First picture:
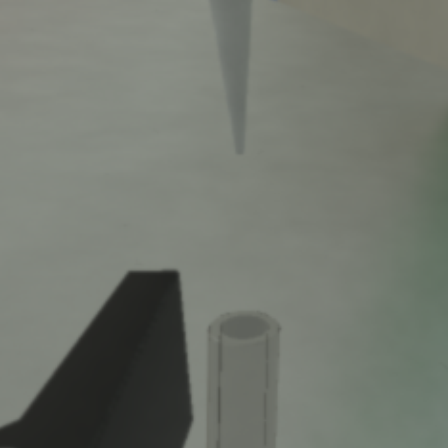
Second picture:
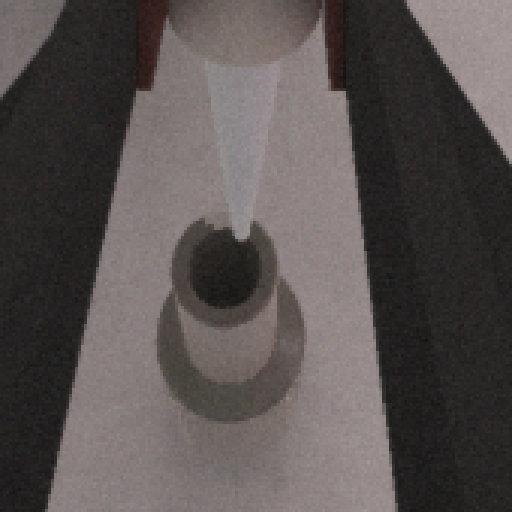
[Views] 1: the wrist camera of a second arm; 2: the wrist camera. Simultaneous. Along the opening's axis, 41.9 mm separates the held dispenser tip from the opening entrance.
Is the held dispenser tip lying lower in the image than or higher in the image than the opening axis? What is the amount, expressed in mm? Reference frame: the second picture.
Lower, 5.6 mm

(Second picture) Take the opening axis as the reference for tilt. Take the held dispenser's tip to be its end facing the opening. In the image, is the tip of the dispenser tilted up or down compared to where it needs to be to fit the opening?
down

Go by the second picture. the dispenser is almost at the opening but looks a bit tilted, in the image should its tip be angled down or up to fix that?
its tip should be angled up.

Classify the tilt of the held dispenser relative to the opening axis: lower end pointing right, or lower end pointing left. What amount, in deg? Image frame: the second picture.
Left, 1°

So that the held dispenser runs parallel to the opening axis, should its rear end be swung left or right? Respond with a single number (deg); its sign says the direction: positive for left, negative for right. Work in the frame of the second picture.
+1

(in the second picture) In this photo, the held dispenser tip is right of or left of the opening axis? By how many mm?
Right, 3.2 mm
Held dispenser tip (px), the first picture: (240, 152)
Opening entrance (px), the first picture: (244, 326)
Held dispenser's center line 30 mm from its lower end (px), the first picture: (233, 37)
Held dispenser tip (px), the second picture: (241, 233)
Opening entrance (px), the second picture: (224, 268)
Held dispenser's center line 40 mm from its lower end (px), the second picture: (243, 37)
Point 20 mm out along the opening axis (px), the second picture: (221, 233)
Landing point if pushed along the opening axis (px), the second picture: (244, 307)
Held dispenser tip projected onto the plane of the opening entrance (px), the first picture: (236, 314)
